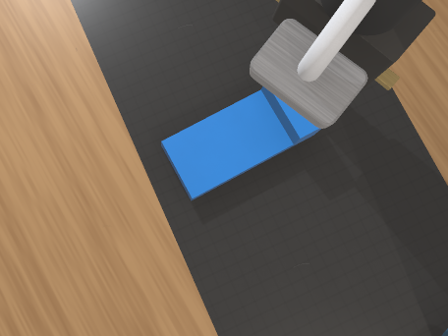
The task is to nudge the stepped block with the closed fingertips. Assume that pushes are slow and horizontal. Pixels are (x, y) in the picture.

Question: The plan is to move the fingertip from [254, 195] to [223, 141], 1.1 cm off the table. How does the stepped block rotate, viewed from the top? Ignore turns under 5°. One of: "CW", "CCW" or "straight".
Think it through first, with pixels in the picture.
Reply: In the picture, it goes mostly up.
The center of mass is at [250, 131].
The push's line passes left of the center of mass.
Pushing up, left of the center of mass, turns it clockwise.
Answer: CW
